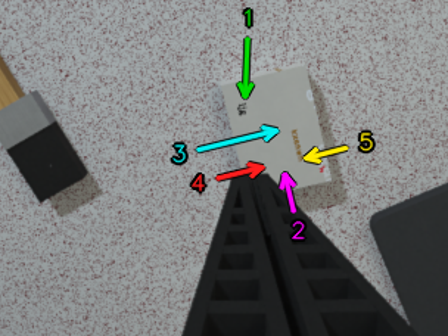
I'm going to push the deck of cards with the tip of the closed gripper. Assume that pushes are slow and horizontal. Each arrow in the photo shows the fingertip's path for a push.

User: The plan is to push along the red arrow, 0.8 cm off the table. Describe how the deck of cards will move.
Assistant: It slides, and turns counterclockwise by about 20° (seen from above).
